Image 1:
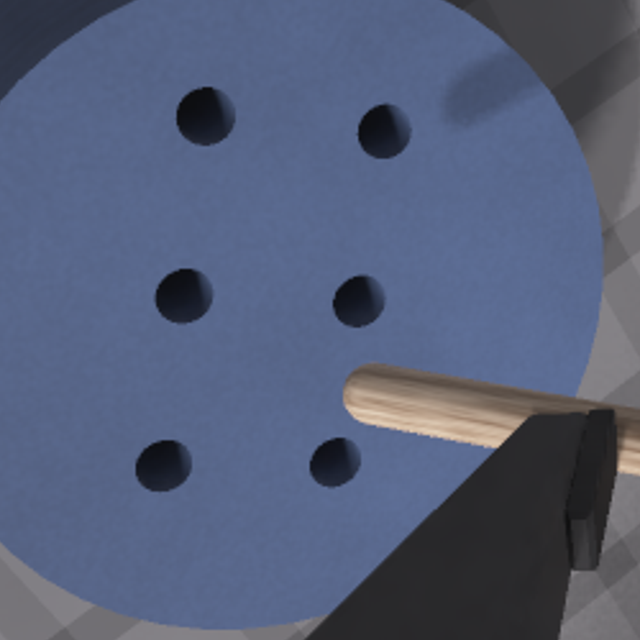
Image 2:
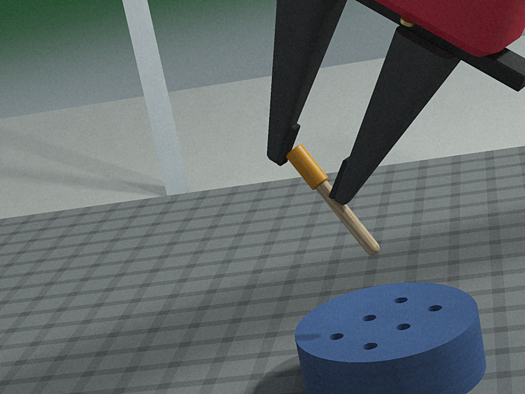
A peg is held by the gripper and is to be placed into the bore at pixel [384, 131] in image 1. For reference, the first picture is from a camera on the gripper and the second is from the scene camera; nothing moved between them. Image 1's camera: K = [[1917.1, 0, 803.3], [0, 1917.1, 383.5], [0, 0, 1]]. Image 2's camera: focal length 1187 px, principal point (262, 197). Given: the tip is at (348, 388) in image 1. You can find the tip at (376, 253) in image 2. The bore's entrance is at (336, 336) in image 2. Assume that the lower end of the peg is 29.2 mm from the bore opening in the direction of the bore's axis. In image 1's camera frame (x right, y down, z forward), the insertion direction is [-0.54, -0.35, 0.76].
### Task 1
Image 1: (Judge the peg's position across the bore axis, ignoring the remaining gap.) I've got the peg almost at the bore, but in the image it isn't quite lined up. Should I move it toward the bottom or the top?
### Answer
top
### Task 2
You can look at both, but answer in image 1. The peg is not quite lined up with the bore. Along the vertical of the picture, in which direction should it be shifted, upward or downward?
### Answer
Upward
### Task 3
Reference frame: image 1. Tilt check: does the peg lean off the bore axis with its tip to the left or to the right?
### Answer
Left
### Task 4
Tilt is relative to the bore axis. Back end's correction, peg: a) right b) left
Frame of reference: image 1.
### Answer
b
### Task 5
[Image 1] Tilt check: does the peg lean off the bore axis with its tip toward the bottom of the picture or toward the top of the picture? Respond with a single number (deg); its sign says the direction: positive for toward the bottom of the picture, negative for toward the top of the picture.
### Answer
0.7
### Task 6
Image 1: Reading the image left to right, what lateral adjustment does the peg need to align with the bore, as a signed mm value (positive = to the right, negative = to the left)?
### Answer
+15.9 mm
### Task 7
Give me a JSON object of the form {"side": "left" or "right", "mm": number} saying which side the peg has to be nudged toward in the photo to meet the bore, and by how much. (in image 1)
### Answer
{"side": "right", "mm": 15.9}
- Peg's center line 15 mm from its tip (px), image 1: (498, 416)
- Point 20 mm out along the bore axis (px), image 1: (465, 187)
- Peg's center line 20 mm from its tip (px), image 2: (342, 211)
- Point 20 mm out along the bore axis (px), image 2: (326, 287)
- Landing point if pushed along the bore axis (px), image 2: (389, 325)
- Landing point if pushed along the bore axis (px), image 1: (243, 283)
